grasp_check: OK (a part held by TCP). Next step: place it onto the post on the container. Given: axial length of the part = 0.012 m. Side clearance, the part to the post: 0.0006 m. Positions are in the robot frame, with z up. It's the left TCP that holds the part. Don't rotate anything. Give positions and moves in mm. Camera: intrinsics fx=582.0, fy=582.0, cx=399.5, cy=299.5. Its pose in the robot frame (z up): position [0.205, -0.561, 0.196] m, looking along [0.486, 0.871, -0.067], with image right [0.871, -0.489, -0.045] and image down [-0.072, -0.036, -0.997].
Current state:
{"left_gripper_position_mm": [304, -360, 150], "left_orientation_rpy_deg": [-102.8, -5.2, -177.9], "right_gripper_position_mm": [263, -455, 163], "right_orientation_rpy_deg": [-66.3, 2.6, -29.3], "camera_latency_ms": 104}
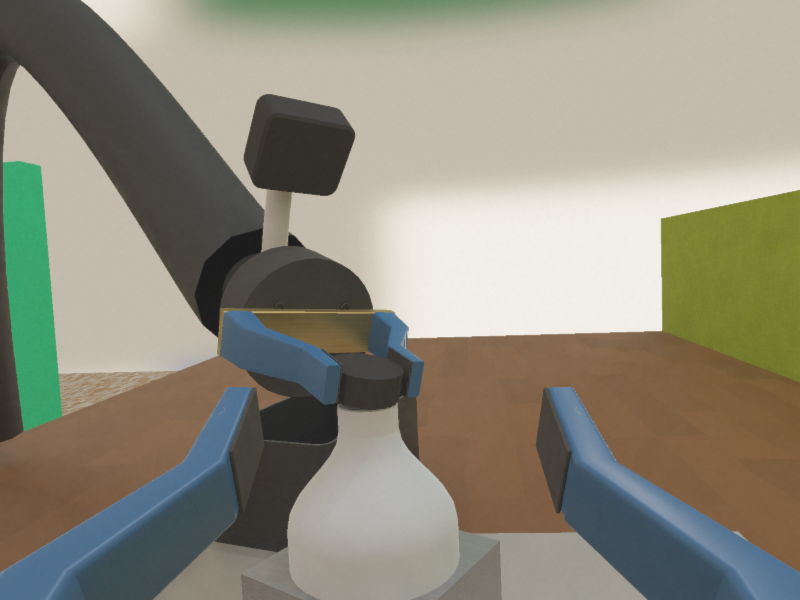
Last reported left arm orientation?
[-102.8, -5.2, -177.9]
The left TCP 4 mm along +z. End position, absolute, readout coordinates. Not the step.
[304, -360, 154]
